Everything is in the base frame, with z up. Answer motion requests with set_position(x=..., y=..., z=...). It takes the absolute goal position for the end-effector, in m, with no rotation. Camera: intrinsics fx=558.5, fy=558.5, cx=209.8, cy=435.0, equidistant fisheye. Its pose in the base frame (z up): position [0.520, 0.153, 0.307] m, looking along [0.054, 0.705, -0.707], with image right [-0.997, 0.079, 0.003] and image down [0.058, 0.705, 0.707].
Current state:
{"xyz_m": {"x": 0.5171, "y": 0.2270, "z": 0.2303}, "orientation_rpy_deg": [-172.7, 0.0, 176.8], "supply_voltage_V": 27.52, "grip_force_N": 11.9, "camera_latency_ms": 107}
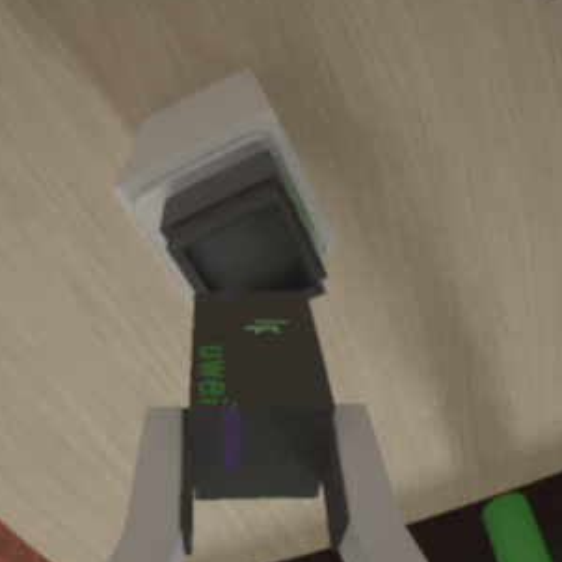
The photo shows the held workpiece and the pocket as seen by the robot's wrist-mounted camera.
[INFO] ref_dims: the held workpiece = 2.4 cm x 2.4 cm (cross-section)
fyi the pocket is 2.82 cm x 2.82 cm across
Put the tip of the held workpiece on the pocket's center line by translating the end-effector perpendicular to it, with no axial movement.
set_position(x=0.5151, y=0.2315, z=0.2303)
